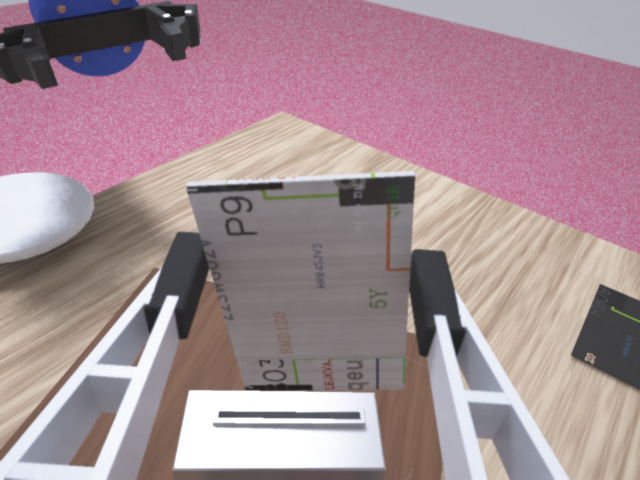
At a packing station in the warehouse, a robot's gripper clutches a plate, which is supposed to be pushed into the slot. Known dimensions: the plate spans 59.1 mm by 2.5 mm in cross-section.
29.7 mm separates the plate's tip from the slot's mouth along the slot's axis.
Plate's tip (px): (323, 387)
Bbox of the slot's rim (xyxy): [217, 410, 360, 419]
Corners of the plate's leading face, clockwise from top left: (247, 386), (402, 383), (403, 389), (246, 391)
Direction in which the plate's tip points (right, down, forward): [0.08, 0.77, 0.63]
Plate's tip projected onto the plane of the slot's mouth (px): (318, 430)
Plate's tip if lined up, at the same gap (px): (292, 371)
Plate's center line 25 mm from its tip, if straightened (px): (329, 344)
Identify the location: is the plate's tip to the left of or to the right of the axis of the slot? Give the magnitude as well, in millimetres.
12.6 mm right
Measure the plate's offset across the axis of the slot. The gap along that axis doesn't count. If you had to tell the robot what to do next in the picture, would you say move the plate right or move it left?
I'd say move it left.
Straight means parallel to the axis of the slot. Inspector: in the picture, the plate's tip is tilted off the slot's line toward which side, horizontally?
Right
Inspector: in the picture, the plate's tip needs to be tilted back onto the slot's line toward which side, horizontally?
Left
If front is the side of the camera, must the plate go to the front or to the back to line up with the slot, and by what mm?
To the back, 5.9 mm.
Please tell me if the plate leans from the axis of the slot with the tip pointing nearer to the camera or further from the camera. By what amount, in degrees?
1.2 degrees further
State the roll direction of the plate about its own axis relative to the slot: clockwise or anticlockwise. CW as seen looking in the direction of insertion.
Clockwise
